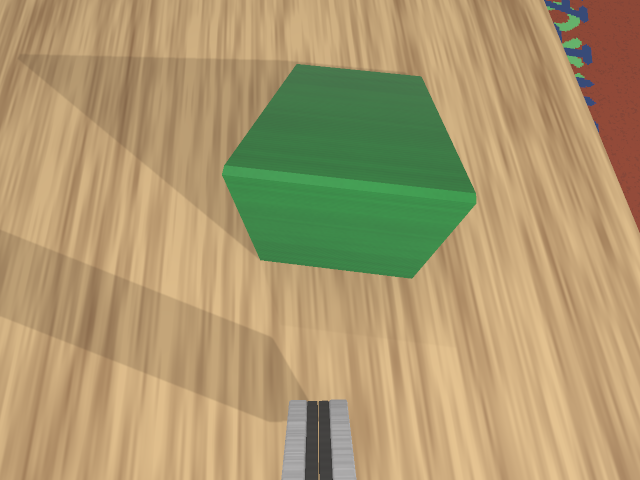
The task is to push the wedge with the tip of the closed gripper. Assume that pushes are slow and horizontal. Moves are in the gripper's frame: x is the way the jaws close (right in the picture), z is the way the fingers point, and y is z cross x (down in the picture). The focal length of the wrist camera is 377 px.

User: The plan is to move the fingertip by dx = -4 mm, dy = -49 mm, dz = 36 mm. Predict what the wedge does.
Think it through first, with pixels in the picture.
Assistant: The push goes from [318, 422] to [303, 195].
In the picture, it goes mostly up.
The center of mass is at [348, 162]. Projected to the push's height, it's at [346, 179].
The push's line passes left of the center of mass.
Pushing up, left of the center of mass, turns it clockwise.
Answer: It slides, and turns clockwise by about 10° (seen from above).
